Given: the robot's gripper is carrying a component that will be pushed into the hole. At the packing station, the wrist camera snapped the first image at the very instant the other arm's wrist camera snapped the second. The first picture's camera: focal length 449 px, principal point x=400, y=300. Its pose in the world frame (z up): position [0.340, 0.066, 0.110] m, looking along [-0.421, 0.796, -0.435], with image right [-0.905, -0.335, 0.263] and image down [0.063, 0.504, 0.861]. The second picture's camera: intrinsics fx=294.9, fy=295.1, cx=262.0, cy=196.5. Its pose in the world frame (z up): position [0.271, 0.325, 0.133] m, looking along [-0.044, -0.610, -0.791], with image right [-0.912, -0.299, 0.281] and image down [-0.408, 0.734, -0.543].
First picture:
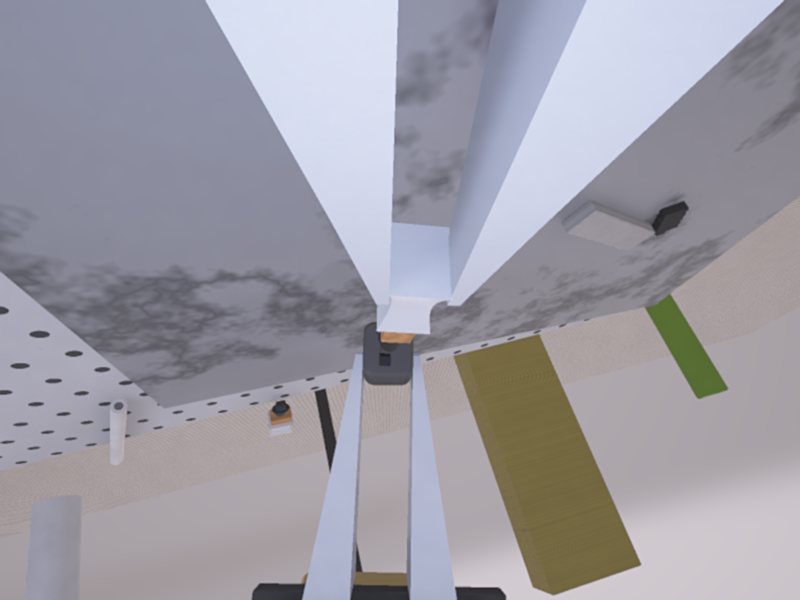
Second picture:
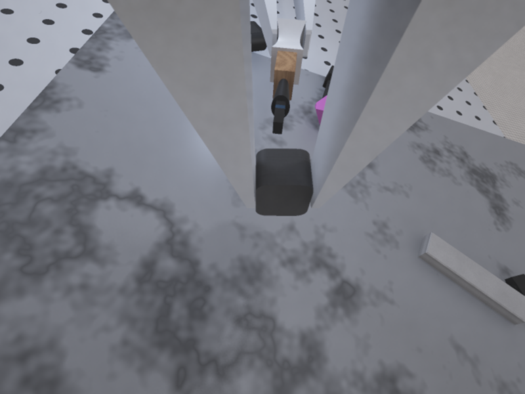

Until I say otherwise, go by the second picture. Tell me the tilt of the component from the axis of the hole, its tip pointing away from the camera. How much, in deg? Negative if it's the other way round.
-1
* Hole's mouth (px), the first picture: x=384, y=356
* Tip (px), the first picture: x=384, y=344
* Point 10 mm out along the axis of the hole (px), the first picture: x=385, y=349
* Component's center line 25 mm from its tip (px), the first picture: x=394, y=322
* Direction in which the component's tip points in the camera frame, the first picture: [-0.16, 0.39, 0.91]
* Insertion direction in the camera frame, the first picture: [-0.03, 0.40, 0.92]
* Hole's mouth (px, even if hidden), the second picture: x=278, y=159
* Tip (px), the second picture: x=277, y=128
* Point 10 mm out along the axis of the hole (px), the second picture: x=278, y=141
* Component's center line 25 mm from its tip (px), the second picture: x=282, y=91
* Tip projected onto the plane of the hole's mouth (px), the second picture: x=278, y=159
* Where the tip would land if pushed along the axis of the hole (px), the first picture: x=384, y=356

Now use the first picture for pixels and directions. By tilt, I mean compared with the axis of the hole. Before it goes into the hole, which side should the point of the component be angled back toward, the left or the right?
It should be angled back toward the right.
